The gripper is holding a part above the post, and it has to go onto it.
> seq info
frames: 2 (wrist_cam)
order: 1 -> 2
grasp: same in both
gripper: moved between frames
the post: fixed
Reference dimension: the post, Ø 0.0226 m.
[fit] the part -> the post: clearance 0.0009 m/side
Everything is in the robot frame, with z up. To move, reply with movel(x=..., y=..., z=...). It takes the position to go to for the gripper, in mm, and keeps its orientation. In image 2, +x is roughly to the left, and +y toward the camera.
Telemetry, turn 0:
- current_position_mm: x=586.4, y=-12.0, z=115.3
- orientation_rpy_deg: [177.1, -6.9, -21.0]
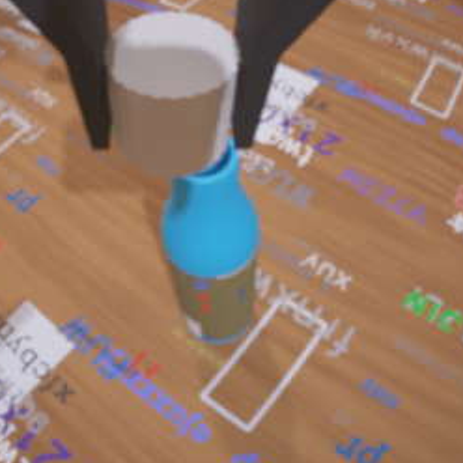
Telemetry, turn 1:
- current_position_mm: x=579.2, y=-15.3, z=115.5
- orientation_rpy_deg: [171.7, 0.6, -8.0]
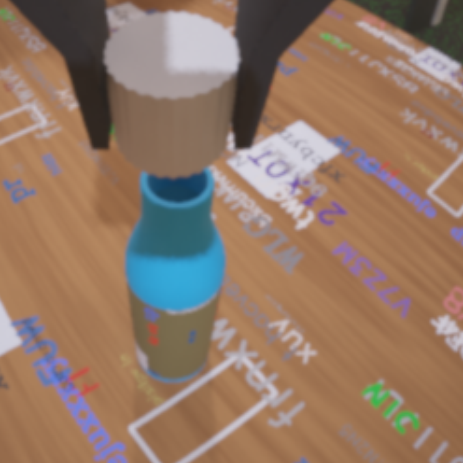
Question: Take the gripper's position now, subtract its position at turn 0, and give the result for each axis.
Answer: x=-7.2, y=-3.3, z=0.2

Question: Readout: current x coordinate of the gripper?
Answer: 579.2 mm
